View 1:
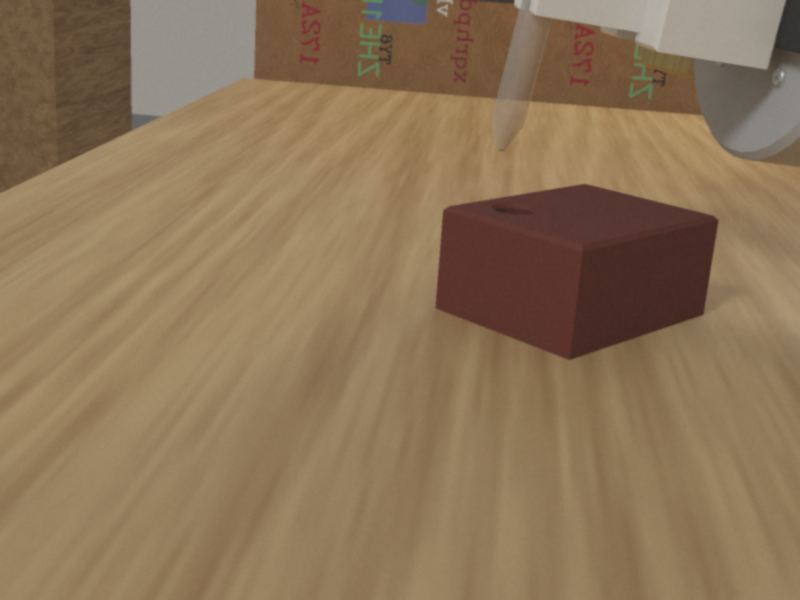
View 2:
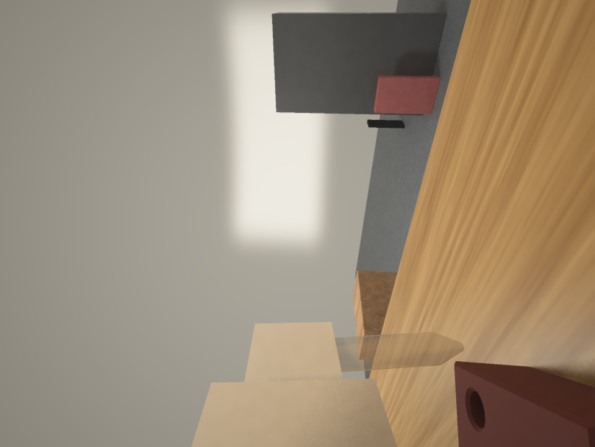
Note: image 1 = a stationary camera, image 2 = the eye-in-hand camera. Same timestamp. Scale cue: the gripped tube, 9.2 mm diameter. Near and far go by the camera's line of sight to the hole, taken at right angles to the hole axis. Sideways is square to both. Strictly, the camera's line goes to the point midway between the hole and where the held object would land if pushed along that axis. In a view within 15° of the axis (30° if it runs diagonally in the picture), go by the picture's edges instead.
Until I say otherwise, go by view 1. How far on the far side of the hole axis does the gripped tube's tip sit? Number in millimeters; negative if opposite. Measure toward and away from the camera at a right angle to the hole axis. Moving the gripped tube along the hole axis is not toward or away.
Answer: 26.4
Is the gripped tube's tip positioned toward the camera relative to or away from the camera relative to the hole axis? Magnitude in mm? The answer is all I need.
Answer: Away, 26.4 mm
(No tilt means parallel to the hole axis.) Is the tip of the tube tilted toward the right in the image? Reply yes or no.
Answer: no
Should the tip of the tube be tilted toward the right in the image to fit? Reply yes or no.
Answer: yes
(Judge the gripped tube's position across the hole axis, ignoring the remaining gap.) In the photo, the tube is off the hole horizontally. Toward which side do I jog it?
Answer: The right side
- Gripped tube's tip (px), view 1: (500, 150)
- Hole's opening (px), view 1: (514, 208)
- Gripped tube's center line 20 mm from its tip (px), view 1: (518, 80)
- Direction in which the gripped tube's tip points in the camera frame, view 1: [-0.22, 0.93, 0.31]
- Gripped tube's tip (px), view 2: (461, 346)
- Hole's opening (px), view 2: (474, 408)
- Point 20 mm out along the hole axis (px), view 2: (412, 403)
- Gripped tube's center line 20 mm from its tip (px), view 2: (395, 350)
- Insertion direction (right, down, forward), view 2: [1.00, 0.05, -0.07]
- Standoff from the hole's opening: 10.4 mm
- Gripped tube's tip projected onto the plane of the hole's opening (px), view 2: (498, 349)
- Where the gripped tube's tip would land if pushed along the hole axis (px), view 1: (497, 186)
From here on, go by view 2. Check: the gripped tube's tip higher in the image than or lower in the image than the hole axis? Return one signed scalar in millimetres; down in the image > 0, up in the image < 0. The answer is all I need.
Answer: -17.2
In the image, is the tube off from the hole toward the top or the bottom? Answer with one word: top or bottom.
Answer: top
